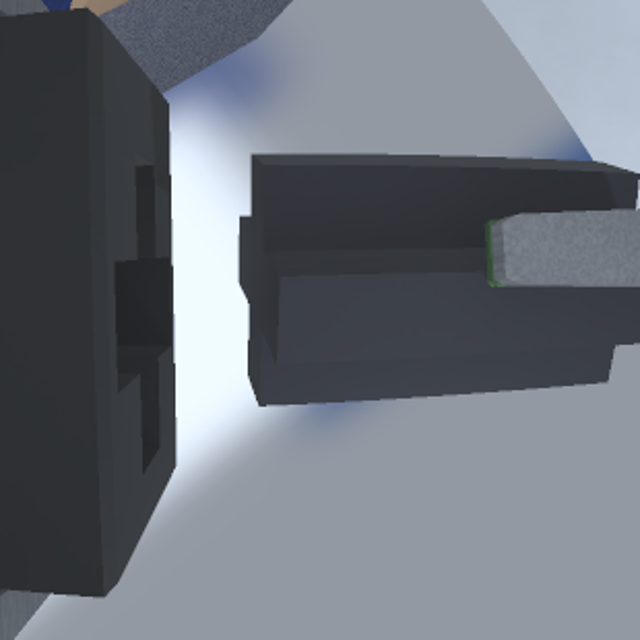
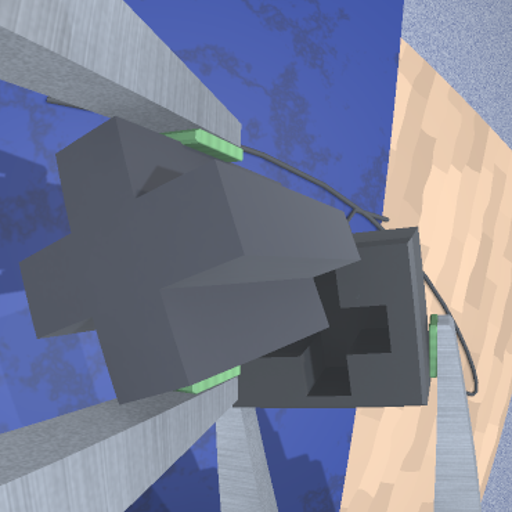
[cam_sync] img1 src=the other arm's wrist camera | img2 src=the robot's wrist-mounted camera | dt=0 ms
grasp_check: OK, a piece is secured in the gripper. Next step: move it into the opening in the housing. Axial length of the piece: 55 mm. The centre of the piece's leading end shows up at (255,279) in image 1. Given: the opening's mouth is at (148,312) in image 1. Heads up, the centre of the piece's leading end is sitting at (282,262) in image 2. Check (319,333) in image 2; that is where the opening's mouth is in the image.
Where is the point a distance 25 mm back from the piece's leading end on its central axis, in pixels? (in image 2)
(228,261)
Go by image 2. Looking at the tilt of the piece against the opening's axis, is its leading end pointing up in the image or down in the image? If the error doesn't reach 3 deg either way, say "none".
Down
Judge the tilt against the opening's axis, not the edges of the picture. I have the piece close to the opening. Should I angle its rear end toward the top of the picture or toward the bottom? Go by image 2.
Bottom
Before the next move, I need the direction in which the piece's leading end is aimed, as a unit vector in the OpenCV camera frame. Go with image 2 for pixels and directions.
[0.30, 0.03, 0.95]
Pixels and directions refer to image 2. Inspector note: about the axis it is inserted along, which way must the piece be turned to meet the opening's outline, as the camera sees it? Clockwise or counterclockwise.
clockwise
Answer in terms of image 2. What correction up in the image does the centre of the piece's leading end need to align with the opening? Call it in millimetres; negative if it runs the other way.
-18.8
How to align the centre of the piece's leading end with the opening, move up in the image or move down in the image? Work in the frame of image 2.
Down
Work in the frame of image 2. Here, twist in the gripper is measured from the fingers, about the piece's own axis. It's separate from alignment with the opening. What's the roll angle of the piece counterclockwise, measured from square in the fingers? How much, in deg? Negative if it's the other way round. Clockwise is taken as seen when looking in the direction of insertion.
+20
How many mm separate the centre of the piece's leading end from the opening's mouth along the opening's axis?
10.9 mm
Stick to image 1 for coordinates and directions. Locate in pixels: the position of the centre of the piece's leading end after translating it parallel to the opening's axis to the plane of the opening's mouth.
(173,281)
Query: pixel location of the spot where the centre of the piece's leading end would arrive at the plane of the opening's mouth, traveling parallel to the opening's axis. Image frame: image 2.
(298,253)
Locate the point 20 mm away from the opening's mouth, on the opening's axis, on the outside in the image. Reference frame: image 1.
(335,310)
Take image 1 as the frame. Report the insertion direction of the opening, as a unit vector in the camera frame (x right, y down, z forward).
[-0.99, 0.01, 0.16]
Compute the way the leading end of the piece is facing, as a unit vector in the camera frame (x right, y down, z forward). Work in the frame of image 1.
[-1.00, 0.03, -0.03]
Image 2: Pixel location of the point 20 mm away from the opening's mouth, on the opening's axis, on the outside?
(293,364)
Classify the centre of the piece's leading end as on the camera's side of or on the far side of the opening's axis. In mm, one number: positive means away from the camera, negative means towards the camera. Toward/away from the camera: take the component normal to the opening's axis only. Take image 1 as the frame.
+19.2
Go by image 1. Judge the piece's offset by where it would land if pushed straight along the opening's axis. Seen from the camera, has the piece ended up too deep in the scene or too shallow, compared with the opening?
Too deep
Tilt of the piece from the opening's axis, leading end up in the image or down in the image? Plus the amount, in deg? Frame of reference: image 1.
1 deg down
